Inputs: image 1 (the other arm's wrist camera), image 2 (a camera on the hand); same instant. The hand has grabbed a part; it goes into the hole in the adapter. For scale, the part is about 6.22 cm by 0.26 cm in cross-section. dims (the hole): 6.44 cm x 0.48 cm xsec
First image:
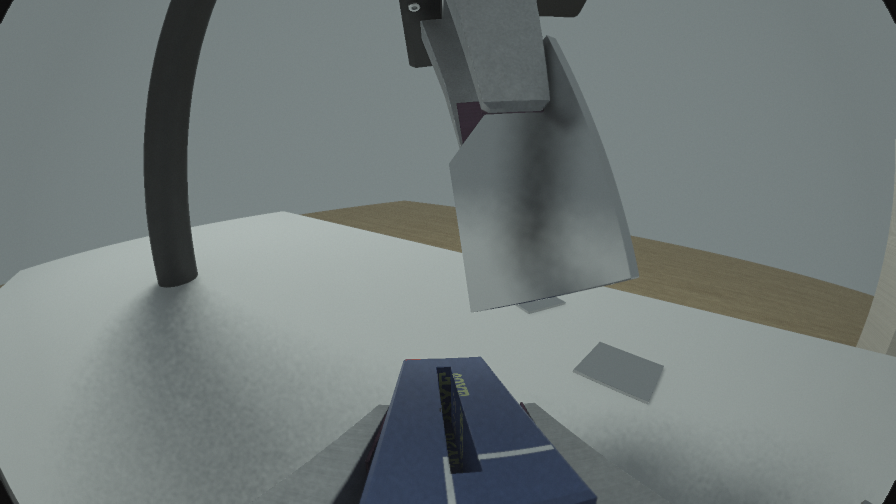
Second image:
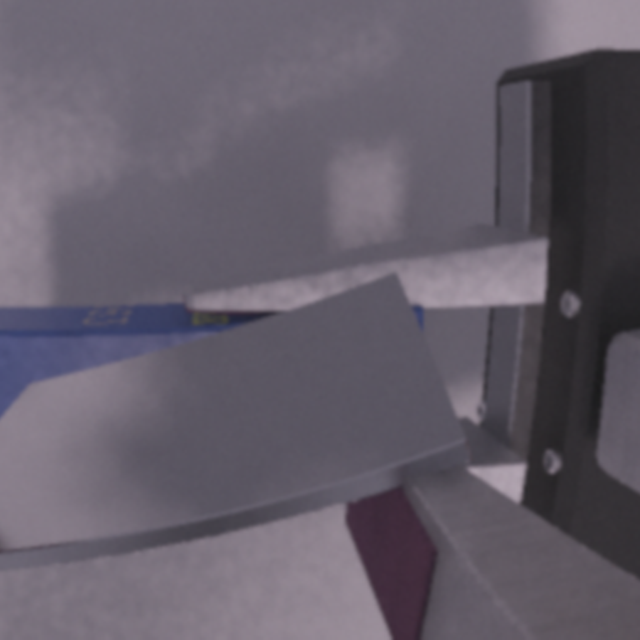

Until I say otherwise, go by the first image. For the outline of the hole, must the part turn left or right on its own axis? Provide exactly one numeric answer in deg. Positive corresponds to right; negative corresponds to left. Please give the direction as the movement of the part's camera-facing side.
-17
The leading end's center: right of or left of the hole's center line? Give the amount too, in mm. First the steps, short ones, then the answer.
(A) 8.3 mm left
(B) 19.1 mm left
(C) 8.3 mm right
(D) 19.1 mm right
Leading end at (529, 302), hole at (450, 399)
Gap along the axis ≈ 23.4 mm
Pushed straight in, it lands at (528, 395)
Its miss has a component of 78.6 px right
Scale that way ≈ 4.12 px/mm
Offset = 78.6 / 4.12 = 19.1 mm
Final answer: D
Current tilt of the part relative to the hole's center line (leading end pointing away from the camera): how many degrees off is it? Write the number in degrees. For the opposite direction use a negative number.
-5
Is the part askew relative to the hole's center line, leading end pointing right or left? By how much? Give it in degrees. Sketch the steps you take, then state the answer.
Leading end at (529, 302)
50 mm back along its center line: (492, 122)
If it were straight, that would be at (515, 111)
The difference has a component of 22.4 px left
At about 3.59 px/mm, that's 22.4 / 3.59 = 6.2 mm
Its back end leans asin(6.2 / 50) = 7° that way, so its leading end points right
Final answer: right, 7°
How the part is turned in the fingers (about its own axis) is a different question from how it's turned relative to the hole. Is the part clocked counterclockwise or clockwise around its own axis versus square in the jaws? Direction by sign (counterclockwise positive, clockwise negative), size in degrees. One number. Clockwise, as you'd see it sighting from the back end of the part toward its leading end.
+21
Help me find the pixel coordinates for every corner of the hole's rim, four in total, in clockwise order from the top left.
(436, 366), (450, 366), (482, 470), (450, 473)
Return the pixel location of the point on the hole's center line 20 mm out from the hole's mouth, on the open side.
(448, 319)
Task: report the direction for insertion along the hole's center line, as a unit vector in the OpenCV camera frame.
[0.02, 0.99, -0.11]
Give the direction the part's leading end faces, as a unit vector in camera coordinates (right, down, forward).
[0.13, 0.97, -0.21]
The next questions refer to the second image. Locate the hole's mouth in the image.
(205, 406)
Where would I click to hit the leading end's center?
(208, 343)
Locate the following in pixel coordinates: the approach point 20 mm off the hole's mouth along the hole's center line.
(203, 445)
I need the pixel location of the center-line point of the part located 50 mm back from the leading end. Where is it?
(146, 521)
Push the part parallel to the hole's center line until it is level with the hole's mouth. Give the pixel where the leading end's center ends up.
(208, 311)
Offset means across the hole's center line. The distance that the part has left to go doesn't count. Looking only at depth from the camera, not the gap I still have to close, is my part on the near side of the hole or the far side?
It's on the near side.
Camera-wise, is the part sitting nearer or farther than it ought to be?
nearer
